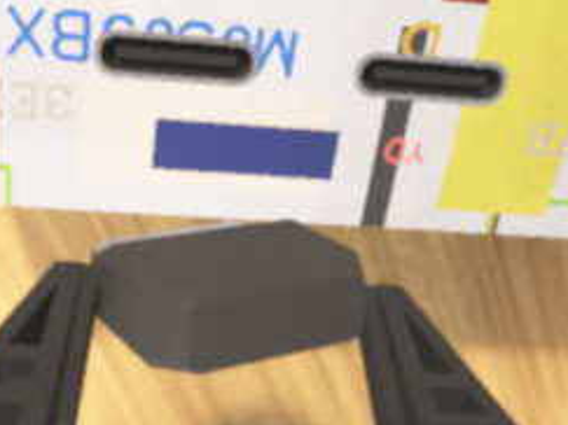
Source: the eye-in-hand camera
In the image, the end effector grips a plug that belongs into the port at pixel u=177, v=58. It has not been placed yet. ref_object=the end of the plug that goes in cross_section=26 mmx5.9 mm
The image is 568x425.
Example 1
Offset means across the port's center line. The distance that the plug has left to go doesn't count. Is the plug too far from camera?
Yes
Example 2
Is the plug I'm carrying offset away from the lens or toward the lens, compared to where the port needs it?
It's offset away from the lens.
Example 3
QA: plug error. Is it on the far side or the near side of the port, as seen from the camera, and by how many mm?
Far side, 16 mm
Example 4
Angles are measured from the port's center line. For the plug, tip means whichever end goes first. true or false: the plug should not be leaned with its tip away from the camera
true
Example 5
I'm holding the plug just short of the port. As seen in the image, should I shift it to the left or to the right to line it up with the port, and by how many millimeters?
To the right, 4 mm
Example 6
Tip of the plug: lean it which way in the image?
Right
